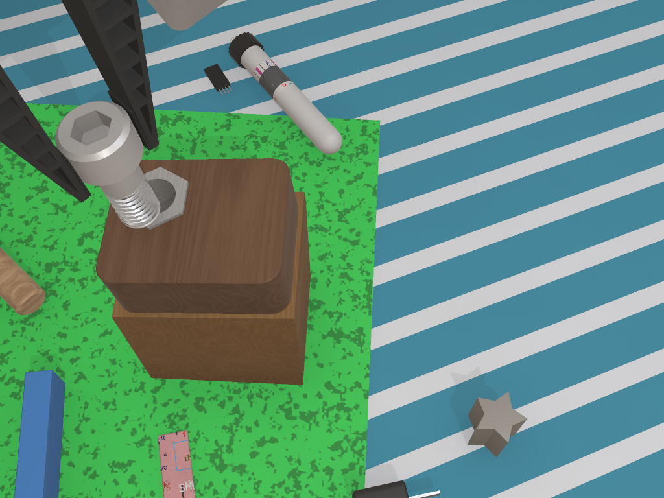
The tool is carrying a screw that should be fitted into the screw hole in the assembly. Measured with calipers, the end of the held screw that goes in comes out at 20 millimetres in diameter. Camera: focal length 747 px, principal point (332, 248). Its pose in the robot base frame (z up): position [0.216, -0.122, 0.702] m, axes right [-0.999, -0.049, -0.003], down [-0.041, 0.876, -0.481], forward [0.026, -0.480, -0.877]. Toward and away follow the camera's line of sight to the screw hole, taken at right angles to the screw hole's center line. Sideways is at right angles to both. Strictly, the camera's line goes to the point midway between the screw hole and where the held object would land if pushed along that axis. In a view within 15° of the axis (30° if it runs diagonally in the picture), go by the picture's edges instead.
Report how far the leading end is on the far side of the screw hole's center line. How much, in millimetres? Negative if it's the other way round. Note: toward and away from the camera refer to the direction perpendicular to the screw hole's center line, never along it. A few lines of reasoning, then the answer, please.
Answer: Leading end at (140, 211), screw hole at (154, 196)
Gap along the axis ≈ 2.1 mm
Pushed straight in, it lands at (142, 214)
Its miss has a component of 9.7 px to the near side
Scale that way ≈ 1.68 px/mm
Offset = 9.7 / 1.68 = 5.8 mm
=> -5.8
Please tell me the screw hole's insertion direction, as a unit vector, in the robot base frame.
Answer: [-0.08, 0.00, -1.00]
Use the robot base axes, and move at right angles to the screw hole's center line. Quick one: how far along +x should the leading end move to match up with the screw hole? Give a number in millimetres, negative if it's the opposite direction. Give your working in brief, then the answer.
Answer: Move right ≈ 9.3 mm, along [-0.83, -0.55, 0.07]
Move to the far side ≈ 5.8 mm, along [0.55, -0.83, -0.05]
x: 9.3 × -0.83 + 5.8 × 0.55 = -4.5 mm
=> -4.5
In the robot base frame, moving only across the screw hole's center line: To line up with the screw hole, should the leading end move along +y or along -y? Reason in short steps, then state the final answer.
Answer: Move right ≈ 9.3 mm, along [-0.83, -0.55, 0.07]
Move to the far side ≈ 5.8 mm, along [0.55, -0.83, -0.05]
y: 9.3 × -0.55 + 5.8 × -0.83 = -9.9 mm
=> -y
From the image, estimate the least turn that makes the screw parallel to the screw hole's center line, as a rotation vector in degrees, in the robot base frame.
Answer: [0, 0, 0]
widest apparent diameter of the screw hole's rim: 43 px
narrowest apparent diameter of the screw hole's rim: 34 px
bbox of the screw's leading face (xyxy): [122, 196, 159, 228]
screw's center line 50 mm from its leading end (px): (103, 148)
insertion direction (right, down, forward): [0.09, 0.48, 0.87]
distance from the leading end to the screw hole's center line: 10.9 mm
